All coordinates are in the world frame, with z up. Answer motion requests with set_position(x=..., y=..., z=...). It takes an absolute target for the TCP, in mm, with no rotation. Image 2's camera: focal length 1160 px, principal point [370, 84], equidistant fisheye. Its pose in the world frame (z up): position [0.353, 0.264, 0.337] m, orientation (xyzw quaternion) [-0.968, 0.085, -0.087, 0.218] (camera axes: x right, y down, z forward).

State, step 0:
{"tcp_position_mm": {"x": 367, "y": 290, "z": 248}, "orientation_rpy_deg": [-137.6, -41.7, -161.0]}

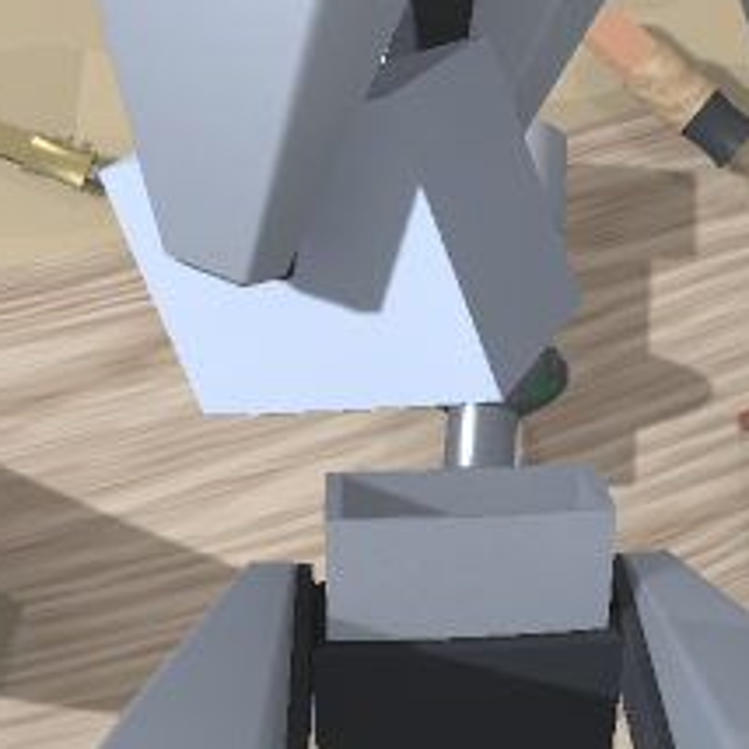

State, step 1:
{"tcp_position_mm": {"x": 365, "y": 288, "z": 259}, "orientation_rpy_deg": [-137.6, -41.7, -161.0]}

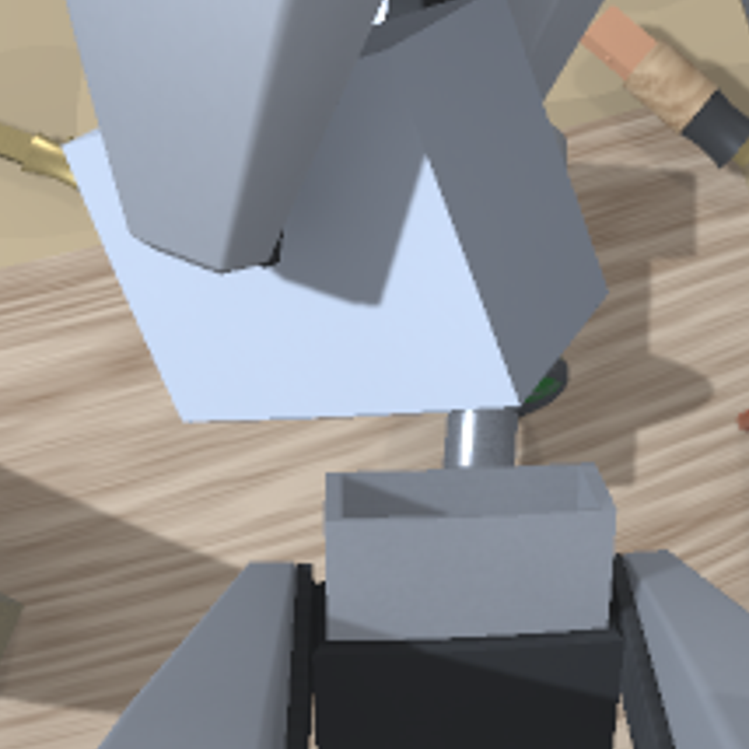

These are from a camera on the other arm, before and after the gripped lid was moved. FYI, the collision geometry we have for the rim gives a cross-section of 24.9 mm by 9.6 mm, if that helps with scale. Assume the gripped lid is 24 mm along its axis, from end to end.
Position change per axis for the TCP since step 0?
{"x": -2, "y": -2, "z": 11}
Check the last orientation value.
[-137.6, -41.7, -161.0]
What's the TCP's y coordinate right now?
288
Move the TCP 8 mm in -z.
set_position(x=365, y=288, z=251)
